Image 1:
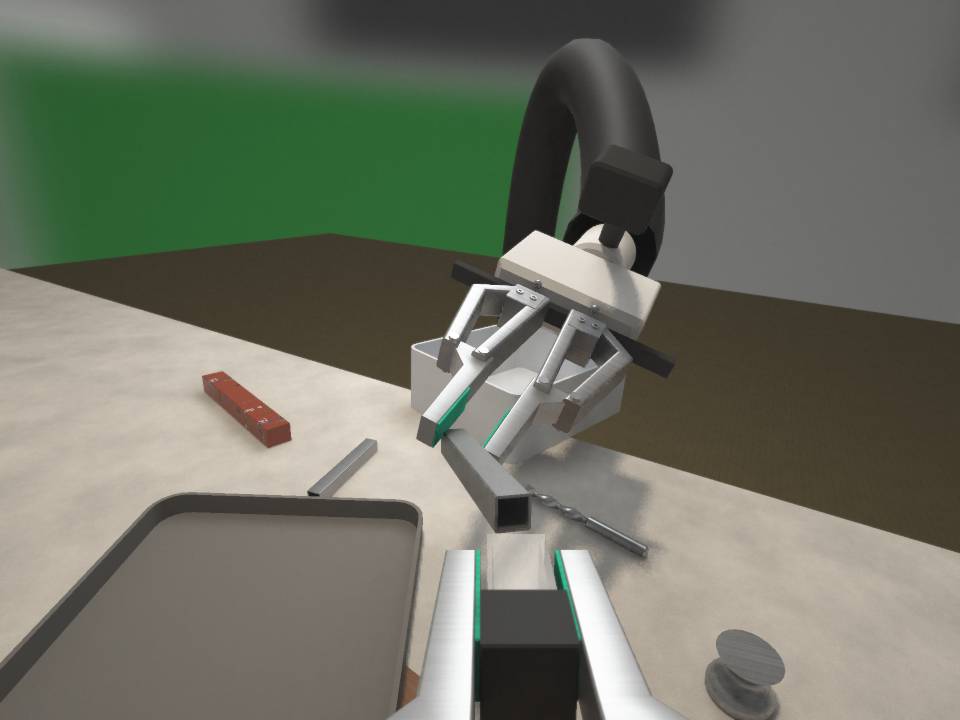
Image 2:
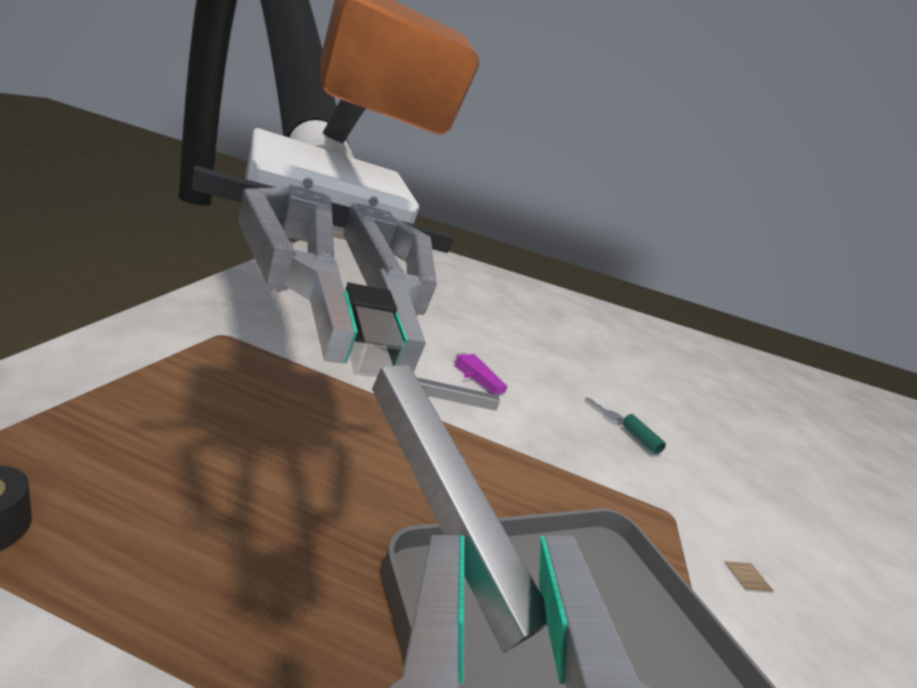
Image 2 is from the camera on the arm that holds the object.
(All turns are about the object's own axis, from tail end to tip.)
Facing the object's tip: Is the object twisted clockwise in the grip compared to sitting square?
no
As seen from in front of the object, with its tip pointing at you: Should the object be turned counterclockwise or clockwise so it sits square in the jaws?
clockwise
